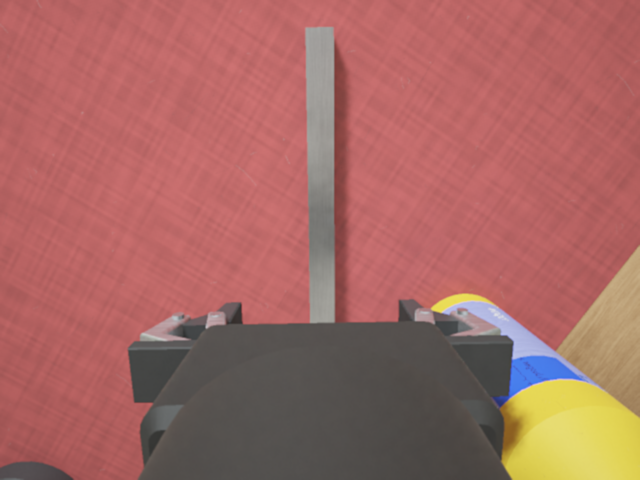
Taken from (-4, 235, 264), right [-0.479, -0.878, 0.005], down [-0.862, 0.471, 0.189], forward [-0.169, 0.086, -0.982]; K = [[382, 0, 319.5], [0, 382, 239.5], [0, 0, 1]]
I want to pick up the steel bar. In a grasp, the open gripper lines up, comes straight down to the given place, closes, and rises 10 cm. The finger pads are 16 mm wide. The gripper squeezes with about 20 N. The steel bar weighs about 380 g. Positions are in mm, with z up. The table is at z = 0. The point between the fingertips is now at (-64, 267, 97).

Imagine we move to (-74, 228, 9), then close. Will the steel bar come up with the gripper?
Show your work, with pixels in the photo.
Open fingertips: (323, 254) and (428, 252)
Their height above the table: 9 mm
Way in: a finger hits the steel bar at (323, 266).
Answer: No.

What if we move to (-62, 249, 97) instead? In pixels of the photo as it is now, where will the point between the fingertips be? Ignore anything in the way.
(350, 295)

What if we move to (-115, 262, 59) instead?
(369, 360)

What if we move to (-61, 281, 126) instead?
(284, 354)

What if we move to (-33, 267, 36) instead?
(295, 235)

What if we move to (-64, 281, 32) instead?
(299, 287)

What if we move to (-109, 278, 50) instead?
(338, 356)

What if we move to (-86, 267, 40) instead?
(336, 310)

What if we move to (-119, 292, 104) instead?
(328, 441)
